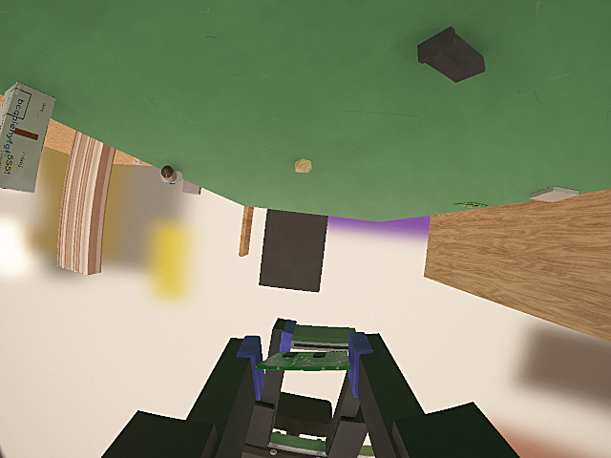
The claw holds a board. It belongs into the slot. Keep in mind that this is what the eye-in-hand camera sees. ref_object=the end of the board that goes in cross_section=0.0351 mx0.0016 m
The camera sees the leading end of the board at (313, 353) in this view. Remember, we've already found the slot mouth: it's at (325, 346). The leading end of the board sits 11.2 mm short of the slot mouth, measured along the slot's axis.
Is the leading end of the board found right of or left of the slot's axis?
left

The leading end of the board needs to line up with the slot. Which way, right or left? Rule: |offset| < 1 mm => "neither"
right

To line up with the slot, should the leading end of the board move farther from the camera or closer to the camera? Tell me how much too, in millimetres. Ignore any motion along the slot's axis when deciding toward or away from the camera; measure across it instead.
0.7 mm farther

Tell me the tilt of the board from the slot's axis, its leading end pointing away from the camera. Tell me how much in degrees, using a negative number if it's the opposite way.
16

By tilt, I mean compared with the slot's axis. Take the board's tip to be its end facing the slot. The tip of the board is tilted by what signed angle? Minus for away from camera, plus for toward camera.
-16°

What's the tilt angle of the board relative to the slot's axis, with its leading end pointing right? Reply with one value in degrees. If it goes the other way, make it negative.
4

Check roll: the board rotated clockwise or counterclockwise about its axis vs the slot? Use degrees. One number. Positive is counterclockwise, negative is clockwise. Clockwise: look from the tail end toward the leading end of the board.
6
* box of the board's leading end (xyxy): [281, 350, 347, 354]
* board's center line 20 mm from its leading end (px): (309, 358)
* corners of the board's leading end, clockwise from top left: (281, 351), (347, 350), (347, 353), (281, 354)
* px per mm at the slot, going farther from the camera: 1.6
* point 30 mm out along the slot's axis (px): (325, 369)
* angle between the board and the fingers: 24°
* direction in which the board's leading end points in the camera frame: [0.10, 0.34, 0.94]
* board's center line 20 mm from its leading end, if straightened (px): (312, 369)
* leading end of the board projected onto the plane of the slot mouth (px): (314, 345)
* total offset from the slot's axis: 6.2 mm
